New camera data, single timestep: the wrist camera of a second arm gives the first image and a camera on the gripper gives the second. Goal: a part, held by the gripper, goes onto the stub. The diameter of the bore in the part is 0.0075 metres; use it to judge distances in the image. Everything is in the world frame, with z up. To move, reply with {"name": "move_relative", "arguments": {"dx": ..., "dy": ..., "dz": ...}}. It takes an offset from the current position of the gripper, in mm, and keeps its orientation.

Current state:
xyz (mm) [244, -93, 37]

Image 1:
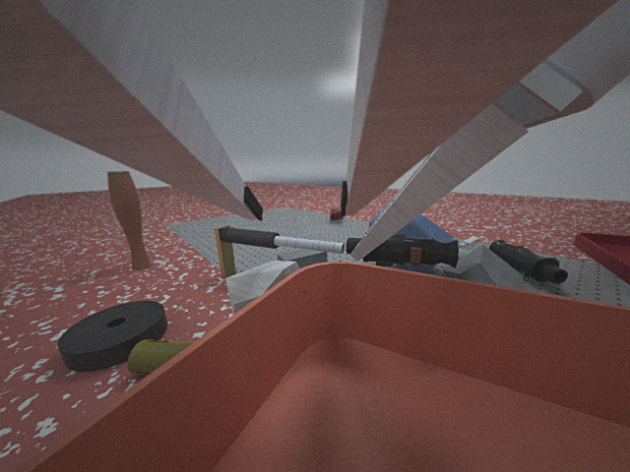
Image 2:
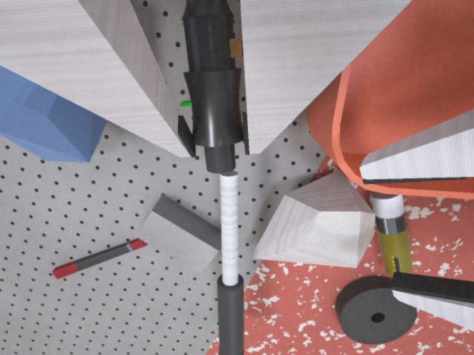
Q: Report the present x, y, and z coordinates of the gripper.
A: [244, -93, 37]
